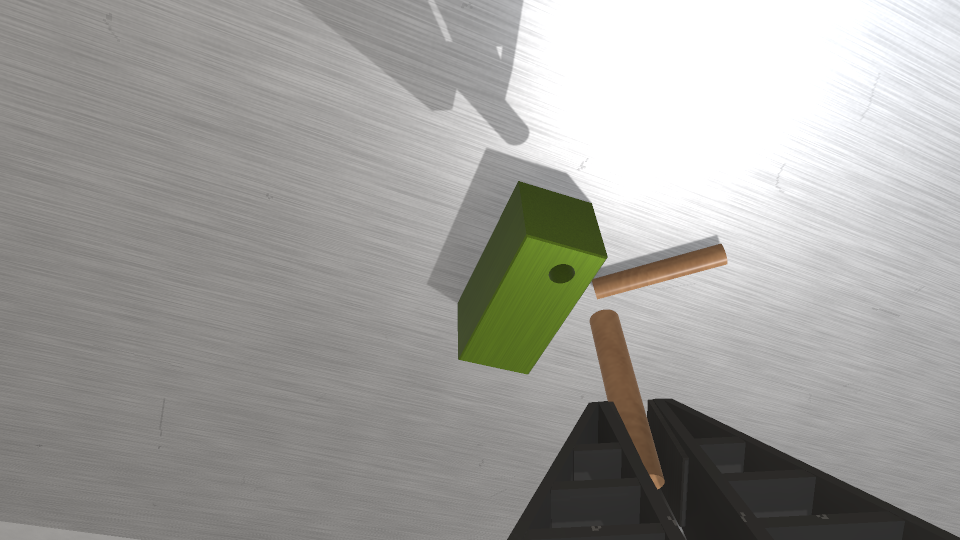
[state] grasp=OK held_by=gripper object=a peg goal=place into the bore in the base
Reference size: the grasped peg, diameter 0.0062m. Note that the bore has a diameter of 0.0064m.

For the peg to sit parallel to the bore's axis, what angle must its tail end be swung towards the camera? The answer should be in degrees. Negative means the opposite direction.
0
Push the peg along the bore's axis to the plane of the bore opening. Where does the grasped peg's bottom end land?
[587, 254]
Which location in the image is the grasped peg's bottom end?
[604, 319]
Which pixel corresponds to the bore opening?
[561, 273]
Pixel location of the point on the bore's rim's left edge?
[548, 276]
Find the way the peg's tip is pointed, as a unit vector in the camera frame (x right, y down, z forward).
[-0.04, -0.67, 0.74]
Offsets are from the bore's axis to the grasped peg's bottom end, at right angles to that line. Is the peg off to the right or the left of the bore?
It's off to the right.
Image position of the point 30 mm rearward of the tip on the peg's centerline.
[635, 444]
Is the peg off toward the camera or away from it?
toward
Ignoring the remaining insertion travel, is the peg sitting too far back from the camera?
No.
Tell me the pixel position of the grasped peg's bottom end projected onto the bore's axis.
[575, 339]
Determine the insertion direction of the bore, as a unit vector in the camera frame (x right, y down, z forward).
[-0.04, -0.67, 0.74]
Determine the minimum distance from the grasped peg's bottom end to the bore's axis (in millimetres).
8.2 mm
